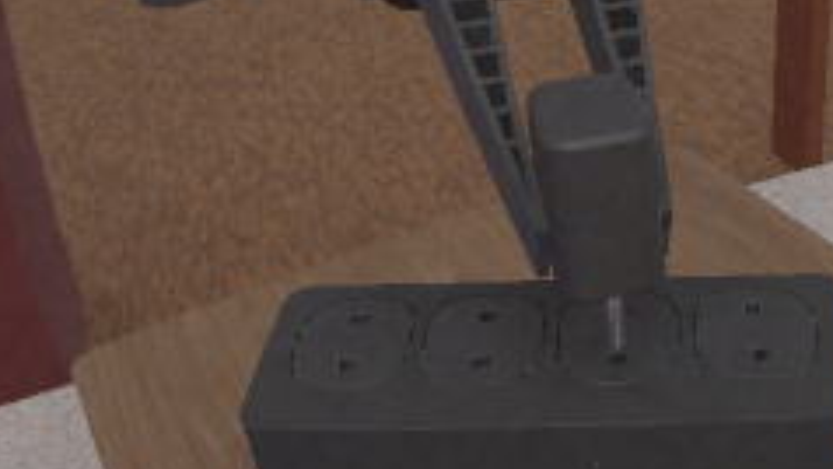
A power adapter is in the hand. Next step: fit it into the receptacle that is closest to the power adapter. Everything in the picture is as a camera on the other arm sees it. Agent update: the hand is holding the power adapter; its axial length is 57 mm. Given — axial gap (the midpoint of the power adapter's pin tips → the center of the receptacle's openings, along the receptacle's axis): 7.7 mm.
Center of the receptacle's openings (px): (618, 334)
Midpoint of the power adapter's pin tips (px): (609, 320)
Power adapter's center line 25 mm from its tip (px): (600, 231)
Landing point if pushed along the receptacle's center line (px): (611, 346)
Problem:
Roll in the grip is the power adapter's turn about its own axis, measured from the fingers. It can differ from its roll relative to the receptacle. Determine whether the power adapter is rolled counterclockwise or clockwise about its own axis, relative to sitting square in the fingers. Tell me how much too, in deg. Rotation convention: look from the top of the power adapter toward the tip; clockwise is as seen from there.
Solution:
1° clockwise
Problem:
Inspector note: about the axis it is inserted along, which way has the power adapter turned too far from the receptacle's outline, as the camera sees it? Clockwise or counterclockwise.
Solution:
counterclockwise
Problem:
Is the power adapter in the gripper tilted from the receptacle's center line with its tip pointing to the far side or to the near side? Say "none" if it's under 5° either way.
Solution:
none
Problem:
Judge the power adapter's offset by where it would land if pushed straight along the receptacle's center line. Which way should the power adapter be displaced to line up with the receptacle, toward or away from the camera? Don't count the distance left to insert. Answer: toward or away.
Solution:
away
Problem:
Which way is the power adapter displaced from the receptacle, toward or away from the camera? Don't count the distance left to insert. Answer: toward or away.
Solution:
toward
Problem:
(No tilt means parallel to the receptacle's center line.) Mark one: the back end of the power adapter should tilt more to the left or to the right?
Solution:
right
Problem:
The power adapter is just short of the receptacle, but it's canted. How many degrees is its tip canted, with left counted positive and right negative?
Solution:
-2°
